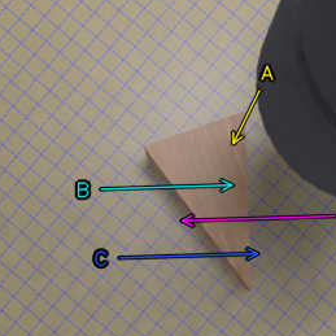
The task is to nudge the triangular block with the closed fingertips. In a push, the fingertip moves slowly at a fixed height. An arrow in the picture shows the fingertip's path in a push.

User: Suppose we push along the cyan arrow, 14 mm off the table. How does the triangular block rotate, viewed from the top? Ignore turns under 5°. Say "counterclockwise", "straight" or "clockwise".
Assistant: clockwise
